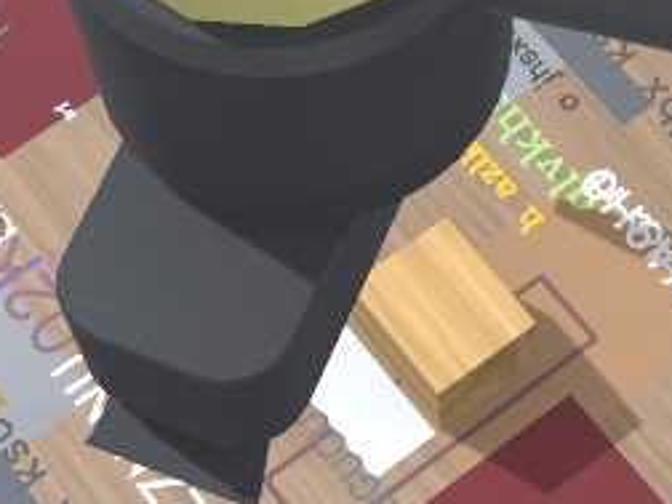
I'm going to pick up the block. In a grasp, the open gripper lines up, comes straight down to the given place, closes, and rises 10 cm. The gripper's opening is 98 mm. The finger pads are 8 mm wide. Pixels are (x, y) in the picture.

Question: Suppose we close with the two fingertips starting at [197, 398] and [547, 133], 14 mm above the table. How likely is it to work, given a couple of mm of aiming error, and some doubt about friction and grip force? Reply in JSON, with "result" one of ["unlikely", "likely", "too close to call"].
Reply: {"result": "too close to call"}
